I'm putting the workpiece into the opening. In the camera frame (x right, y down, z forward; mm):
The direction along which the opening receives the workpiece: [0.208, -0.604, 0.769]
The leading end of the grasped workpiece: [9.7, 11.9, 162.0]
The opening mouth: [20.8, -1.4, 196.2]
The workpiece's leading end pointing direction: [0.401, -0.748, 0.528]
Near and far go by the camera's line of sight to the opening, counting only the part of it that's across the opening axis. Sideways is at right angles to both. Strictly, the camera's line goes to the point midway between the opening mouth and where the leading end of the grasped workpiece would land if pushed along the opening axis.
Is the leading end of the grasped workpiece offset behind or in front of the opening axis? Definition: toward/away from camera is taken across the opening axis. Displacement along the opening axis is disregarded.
In front
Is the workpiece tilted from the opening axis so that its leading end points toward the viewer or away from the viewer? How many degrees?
Toward, 16.9 degrees
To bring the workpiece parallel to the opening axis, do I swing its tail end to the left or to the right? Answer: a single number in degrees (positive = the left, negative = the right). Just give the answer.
-10.2
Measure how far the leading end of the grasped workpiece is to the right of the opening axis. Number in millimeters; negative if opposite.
-4.8
